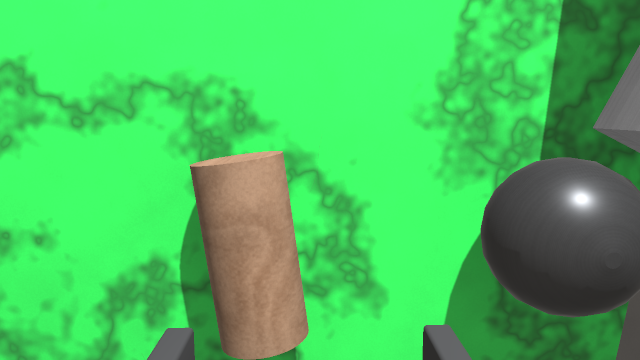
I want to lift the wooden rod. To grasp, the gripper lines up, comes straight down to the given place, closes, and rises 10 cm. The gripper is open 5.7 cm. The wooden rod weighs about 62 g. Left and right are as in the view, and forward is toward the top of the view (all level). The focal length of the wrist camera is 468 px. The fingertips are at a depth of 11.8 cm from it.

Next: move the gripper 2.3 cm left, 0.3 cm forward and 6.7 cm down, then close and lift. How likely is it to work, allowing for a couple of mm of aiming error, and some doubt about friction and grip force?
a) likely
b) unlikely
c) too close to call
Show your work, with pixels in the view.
Open fingertips: (176, 258) and (322, 257)
Their height above the table: 4.5 cm
Way in: clear.
Between the pads: nothing. They close 0.5 cm short of it.
Answer: b

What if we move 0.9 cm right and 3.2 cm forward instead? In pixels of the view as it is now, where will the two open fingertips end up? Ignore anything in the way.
(229, 229) and (463, 228)

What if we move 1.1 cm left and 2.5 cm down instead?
(179, 312) and (366, 310)
